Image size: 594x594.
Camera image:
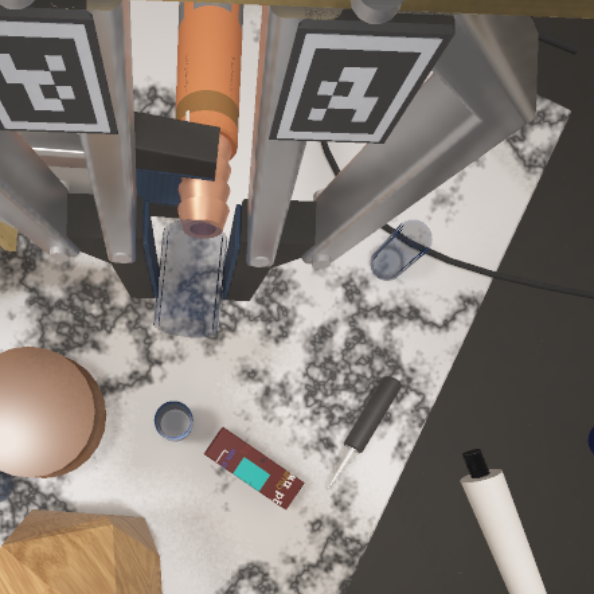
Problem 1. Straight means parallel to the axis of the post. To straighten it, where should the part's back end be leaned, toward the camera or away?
It should be leaned away from the camera.
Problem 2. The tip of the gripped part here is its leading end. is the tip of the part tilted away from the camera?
yes
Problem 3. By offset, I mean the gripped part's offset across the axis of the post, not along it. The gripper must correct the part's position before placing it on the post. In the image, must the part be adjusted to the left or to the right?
To the right
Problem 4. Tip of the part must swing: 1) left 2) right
1
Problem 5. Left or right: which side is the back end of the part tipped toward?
Left
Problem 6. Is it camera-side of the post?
Yes.
